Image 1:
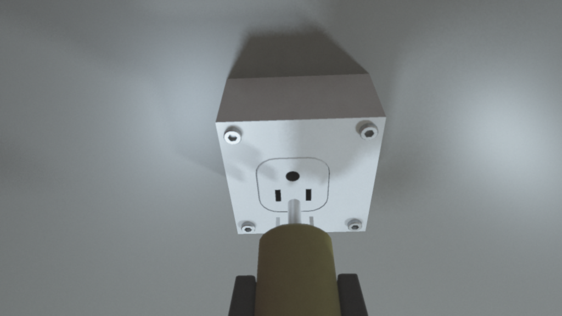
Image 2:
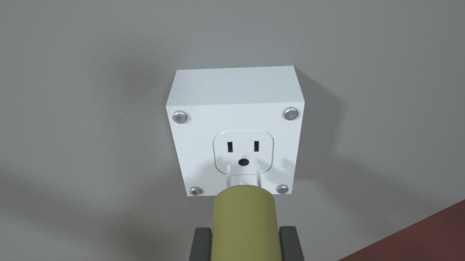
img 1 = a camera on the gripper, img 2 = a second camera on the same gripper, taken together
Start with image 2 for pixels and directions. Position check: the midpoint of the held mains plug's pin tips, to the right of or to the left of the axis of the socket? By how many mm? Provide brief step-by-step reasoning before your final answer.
Tip at (243, 176), socket at (243, 154)
Gap along the axis ≈ 13.9 mm
Pushed straight in, it lands at (242, 154)
Its miss has a component of 0.6 px to the left
Scale that way ≈ 2.02 px/mm
Offset = 0.6 / 2.02 = 0.3 mm
Answer: Left, 0.3 mm
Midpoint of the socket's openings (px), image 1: (293, 186)
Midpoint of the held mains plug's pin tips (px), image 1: (294, 212)
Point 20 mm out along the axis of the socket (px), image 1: (294, 225)
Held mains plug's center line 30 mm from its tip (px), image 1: (296, 286)
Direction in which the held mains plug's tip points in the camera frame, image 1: [0.01, -0.65, 0.76]
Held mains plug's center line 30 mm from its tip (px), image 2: (245, 236)
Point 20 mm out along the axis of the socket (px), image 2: (244, 186)
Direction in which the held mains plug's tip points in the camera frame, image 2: [0.01, -0.65, 0.76]
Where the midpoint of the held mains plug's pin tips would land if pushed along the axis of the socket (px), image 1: (293, 186)
